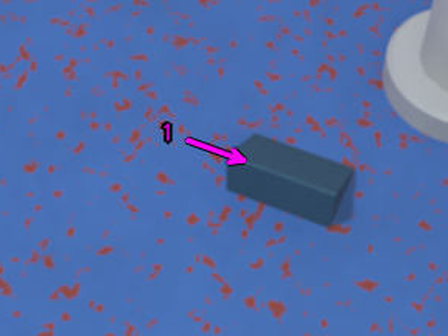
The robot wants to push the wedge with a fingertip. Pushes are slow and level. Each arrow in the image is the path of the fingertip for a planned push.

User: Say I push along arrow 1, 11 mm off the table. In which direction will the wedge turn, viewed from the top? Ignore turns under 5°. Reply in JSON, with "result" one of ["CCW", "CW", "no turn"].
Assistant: {"result": "no turn"}
